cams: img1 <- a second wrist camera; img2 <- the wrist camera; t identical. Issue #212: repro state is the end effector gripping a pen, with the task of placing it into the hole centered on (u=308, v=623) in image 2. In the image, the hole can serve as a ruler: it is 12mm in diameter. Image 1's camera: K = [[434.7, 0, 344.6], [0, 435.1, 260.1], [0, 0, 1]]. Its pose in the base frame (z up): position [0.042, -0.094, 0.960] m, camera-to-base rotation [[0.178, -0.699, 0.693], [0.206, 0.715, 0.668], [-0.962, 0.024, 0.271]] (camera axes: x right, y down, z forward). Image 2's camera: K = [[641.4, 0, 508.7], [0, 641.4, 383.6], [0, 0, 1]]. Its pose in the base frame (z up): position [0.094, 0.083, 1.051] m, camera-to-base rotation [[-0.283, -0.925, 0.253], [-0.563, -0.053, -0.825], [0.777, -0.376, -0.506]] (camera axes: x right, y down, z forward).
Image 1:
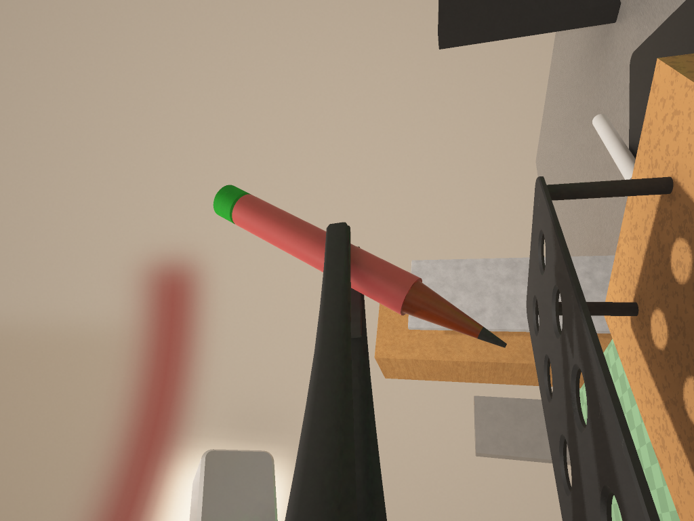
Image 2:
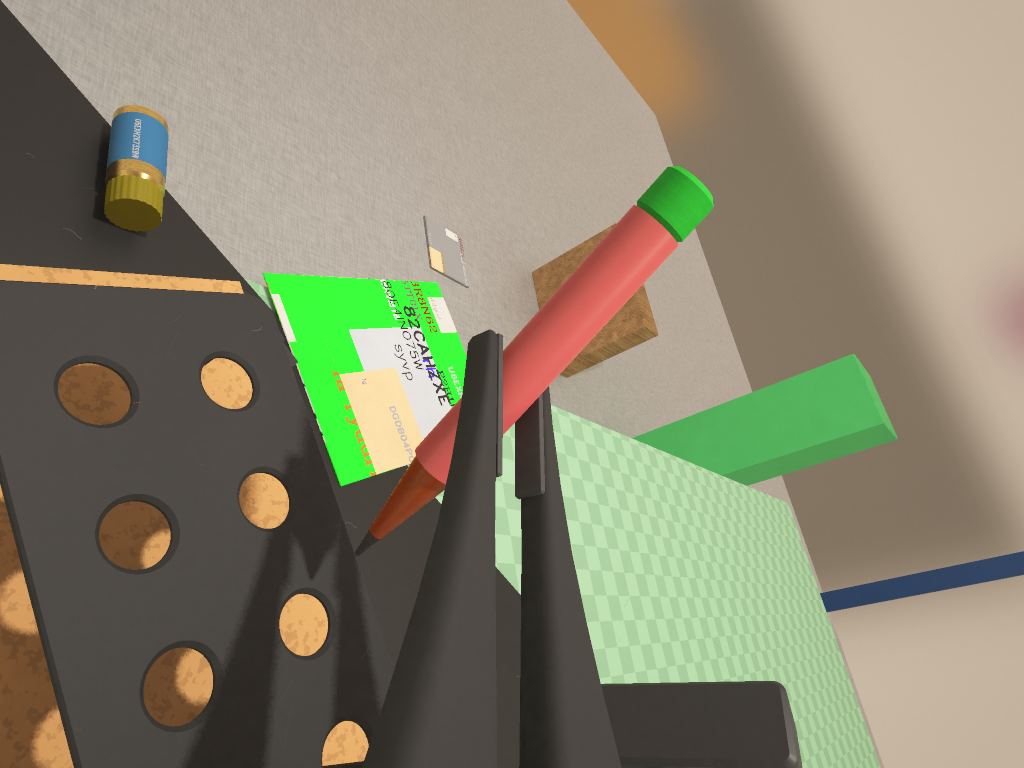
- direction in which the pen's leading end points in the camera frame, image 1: [0.81, 0.42, -0.42]
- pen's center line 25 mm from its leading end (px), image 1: [410, 296]

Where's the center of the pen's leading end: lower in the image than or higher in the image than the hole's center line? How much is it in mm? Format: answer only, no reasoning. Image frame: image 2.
9.6 mm higher

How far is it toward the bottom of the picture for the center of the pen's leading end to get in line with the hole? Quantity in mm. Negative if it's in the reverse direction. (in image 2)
9.6

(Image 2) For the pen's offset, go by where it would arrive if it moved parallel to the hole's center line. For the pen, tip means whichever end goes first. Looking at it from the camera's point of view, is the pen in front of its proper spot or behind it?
behind

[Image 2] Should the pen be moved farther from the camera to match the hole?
No
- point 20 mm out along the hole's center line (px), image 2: [375, 602]

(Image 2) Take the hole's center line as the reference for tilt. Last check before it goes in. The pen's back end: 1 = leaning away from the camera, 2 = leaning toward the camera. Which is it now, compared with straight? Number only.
1

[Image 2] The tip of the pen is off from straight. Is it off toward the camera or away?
toward
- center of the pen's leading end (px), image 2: [356, 554]
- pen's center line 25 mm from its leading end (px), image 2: [438, 464]
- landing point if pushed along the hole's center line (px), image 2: [313, 570]
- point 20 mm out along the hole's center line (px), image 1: [478, 392]
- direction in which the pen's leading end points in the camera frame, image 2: [-0.66, 0.73, 0.18]
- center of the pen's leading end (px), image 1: [506, 345]
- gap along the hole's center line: 13.7 mm
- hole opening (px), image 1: [578, 397]
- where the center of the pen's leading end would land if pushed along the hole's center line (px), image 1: [572, 347]
